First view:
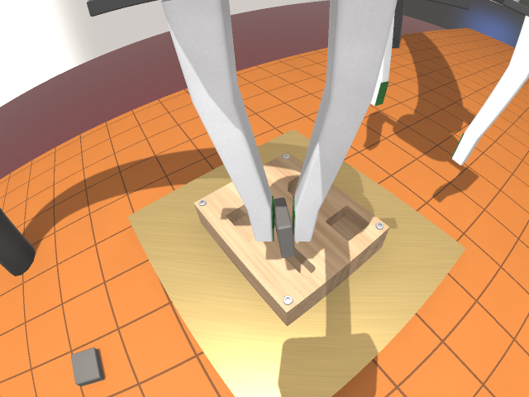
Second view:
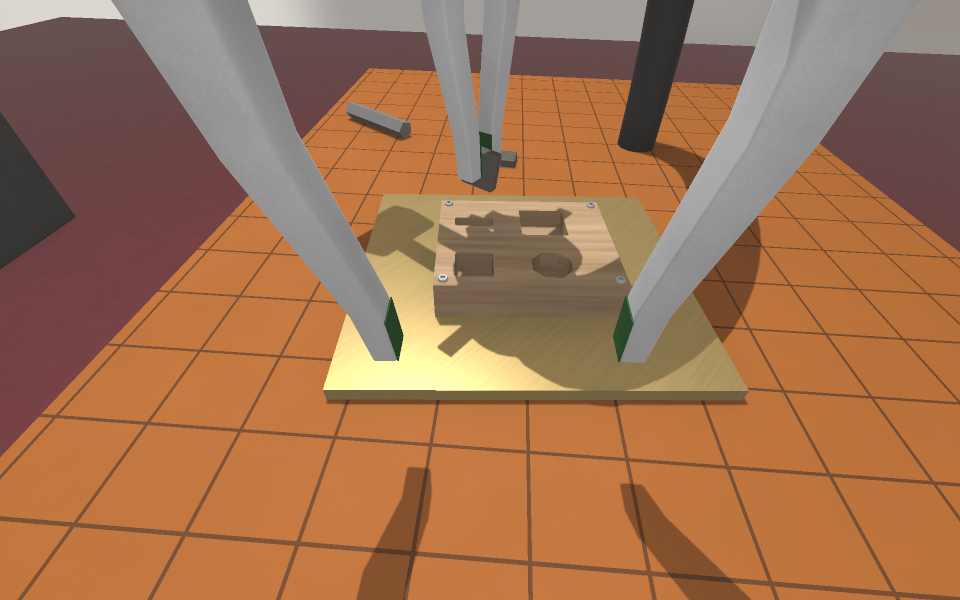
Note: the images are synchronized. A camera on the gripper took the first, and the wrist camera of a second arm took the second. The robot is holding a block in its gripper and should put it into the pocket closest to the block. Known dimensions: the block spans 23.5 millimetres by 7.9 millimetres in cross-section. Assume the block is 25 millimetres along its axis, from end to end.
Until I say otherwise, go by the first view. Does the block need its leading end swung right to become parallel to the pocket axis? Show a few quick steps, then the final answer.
Leading end at x=285, y=242
20 mm back along its center line: x=282, y=218
If it were straight, that would be at x=284, y=220
The difference has a component of 2.6 px left
At about 1.89 px/mm, that's 2.6 / 1.89 = 1.4 mm
Its top leans asin(1.4 / 20) = 4° that way, so its leading end points right
Answer: No

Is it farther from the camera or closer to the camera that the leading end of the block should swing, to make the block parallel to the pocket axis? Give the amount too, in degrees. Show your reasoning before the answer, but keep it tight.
If it were straight, the block would be seen about 35° from end-on
It's seen about 41° from end-on
Its top leans 41 - 35 = 6° farther from the camera, so its leading end points closer to the camera
Answer: 6° farther

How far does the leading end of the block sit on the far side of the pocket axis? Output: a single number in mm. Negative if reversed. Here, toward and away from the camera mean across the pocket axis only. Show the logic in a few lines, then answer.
The first view: leading end at x=285, y=242, pocket at x=297, y=260
The second view: leading end at x=478, y=185, pocket at x=473, y=221
Let g be the gap along the axis, d the offset away from the first view's camera, and s the offset to the right in the first view
s ≈ -7.2 mm
In the first view it looks 10.1 mm out along the axis: 0.53 g + 0.85 d + 0.03 s = 10.1
In the second view it looks 23.9 mm out along the axis: 0.85 g - 0.33 d - 0.42 s = 23.9
Solving: g = 23.6 mm, d = -2.6 mm
Answer: -2.6

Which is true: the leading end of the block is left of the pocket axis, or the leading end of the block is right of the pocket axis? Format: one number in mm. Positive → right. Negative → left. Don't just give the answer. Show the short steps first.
Leading end at x=285, y=242, pocket at x=297, y=260
Gap along the axis ≈ 23.7 mm
Pushed straight in, it lands at x=286, y=263
Its miss has a component of 11.1 px left
Scale that way ≈ 1.55 px/mm
Offset = 11.1 / 1.55 = 7.2 mm
Answer: -7.2

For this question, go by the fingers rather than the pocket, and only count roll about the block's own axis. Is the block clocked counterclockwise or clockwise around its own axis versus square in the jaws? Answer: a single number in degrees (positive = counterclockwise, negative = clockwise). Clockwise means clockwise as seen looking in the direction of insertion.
+10

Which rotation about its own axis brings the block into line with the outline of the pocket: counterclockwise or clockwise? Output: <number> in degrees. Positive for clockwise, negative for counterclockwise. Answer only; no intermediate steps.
-29

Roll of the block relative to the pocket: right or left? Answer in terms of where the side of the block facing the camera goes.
Left

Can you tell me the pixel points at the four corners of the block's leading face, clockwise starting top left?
x=277, y=230, x=287, y=228, x=294, y=256, x=283, y=258

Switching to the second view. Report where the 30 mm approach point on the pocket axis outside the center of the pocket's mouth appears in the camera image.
x=474, y=181

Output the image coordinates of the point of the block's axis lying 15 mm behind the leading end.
x=481, y=164

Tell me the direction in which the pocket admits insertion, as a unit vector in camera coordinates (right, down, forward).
[-0.02, 0.73, 0.68]

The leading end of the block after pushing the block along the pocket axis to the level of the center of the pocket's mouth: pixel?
x=477, y=216
